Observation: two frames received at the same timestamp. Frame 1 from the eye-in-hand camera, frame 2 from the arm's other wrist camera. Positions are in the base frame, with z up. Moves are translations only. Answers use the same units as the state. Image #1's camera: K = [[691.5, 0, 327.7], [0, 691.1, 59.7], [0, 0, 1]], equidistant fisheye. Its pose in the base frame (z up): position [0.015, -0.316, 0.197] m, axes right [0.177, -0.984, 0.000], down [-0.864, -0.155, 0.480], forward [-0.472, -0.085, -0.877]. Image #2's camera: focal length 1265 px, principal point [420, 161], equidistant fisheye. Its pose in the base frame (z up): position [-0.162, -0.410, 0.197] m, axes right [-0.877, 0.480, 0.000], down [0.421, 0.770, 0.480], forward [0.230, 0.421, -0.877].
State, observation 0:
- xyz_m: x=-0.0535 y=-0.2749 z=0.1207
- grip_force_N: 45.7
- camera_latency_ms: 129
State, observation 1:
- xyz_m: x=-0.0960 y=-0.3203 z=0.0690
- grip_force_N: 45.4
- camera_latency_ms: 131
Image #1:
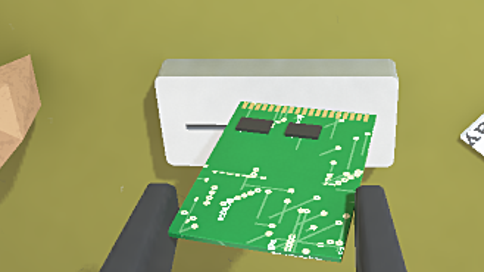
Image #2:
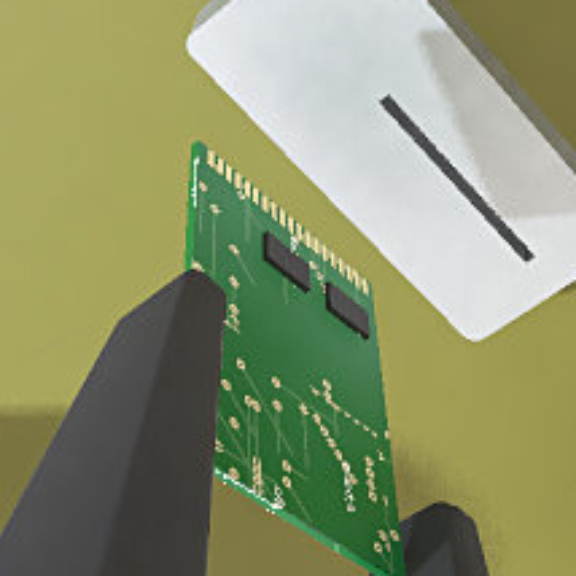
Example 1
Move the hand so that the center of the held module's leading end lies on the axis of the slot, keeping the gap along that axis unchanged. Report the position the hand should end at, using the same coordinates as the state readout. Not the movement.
x=-0.1187 y=-0.3030 z=0.0690

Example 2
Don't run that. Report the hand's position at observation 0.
x=-0.0535 y=-0.2749 z=0.1207

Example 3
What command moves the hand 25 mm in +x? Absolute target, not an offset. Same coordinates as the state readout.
x=-0.0710 y=-0.3203 z=0.0690
